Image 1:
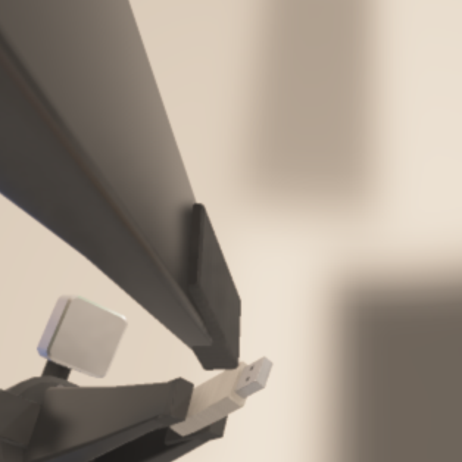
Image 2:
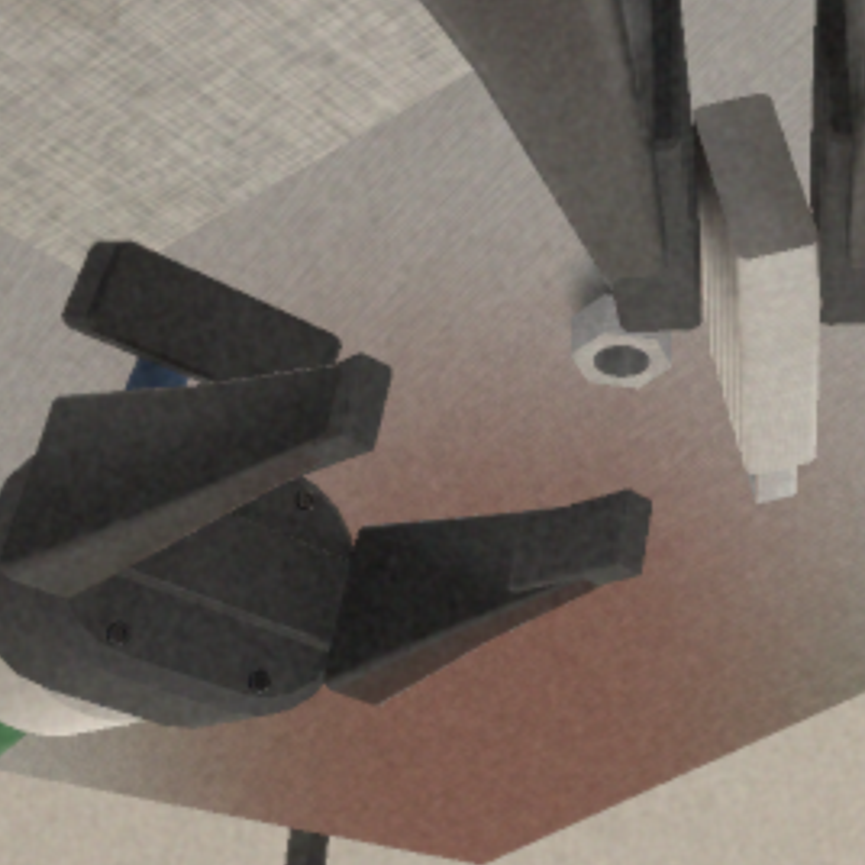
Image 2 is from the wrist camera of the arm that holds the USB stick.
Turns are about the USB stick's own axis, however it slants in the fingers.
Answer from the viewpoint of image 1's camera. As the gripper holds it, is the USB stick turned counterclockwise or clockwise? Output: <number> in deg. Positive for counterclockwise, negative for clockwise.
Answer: -13
